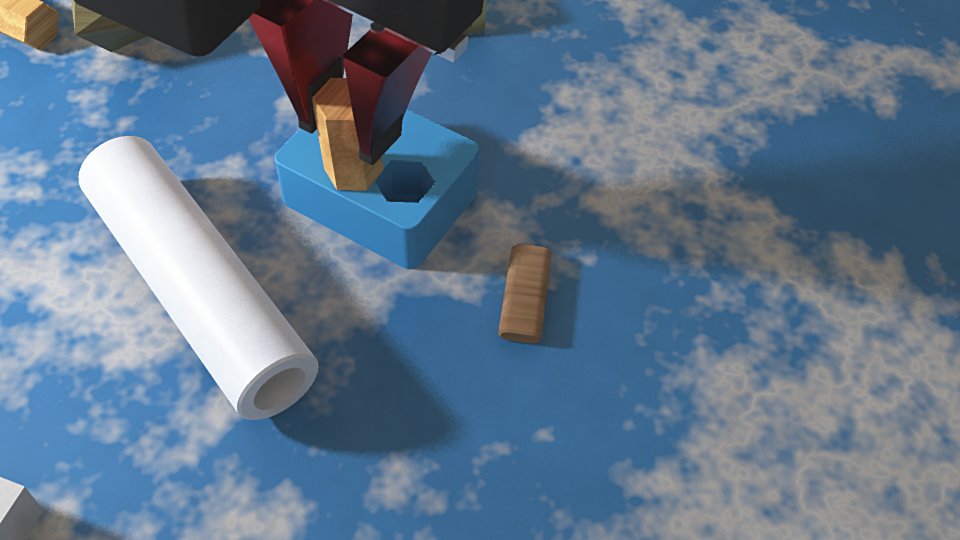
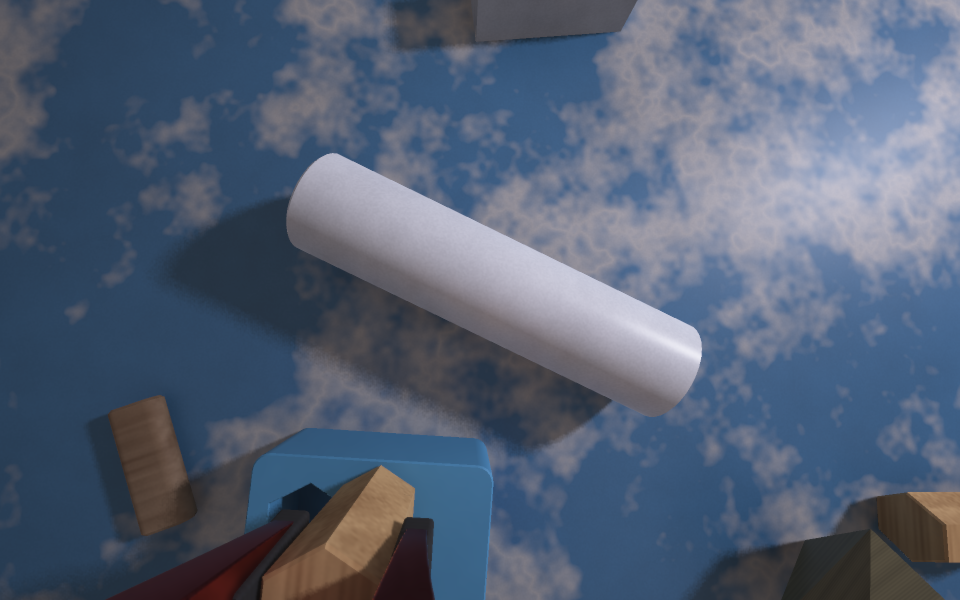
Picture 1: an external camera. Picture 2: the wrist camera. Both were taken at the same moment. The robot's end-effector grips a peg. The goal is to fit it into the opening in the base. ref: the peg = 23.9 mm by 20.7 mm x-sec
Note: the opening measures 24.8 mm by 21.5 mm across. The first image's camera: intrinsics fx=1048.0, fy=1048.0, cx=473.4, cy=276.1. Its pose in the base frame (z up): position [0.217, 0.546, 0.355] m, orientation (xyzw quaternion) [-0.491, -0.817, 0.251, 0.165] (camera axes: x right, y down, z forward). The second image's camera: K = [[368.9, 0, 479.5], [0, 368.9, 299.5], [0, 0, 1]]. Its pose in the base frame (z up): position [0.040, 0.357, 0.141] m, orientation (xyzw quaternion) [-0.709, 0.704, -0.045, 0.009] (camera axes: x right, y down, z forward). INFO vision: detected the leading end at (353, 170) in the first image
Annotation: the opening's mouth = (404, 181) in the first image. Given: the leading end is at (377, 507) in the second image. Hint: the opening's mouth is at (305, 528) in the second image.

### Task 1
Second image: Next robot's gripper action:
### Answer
Tilt the peg's tail end 2.8 deg toward the bottom of the picture, pivoting on its leading end. Shift the peg 20.5 mm to the left and 5.5 mm toward the bottom of the picture. Then push it straight in.
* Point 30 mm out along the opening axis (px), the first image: (402, 130)
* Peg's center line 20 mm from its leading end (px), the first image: (349, 139)
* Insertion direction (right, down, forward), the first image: [-0.02, 0.57, 0.82]
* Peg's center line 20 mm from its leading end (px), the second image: (357, 544)
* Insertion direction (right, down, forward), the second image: [-0.05, 0.08, 1.00]
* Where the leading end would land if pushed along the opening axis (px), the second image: (378, 506)
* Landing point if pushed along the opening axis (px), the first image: (354, 171)
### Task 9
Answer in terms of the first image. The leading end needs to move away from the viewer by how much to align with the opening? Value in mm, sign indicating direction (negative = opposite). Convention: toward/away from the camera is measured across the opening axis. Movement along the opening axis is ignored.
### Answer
-6.8
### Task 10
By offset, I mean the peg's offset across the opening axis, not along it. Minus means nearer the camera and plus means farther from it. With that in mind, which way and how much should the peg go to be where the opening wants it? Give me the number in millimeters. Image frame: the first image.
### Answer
-6.8 mm
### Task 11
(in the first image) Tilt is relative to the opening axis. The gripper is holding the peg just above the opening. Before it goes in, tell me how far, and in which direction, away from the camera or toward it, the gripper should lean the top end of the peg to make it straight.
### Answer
2.7 degrees, away from the camera
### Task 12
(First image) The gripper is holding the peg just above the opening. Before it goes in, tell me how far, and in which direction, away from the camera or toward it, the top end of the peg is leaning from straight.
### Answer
2.7 degrees, toward the camera
